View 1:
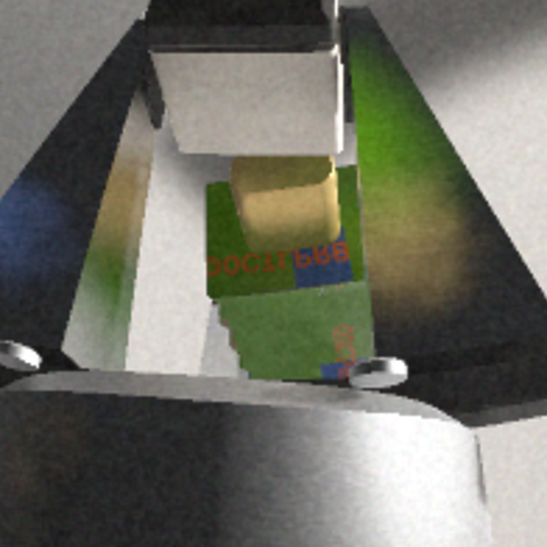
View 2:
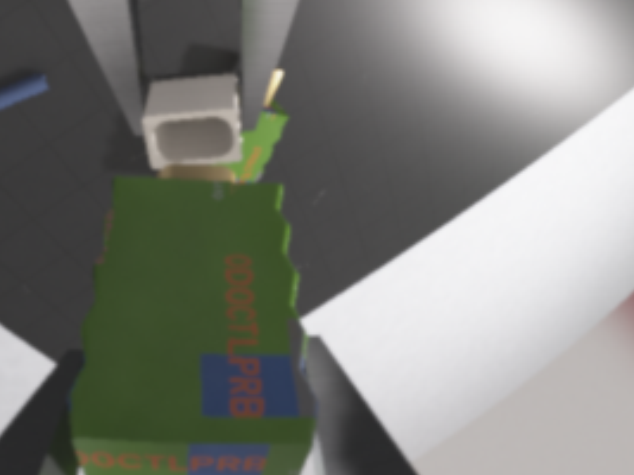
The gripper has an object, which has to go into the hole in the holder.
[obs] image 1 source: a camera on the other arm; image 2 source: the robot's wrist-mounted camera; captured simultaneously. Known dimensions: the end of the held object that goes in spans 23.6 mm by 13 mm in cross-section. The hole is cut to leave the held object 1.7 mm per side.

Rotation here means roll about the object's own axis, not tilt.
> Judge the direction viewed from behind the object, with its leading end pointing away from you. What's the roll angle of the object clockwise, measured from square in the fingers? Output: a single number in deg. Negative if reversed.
+9.5
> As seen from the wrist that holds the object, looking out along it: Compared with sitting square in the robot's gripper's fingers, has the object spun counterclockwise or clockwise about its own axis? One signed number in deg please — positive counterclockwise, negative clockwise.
-9.5
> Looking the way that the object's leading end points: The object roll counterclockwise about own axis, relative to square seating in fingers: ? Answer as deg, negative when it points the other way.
-9.5
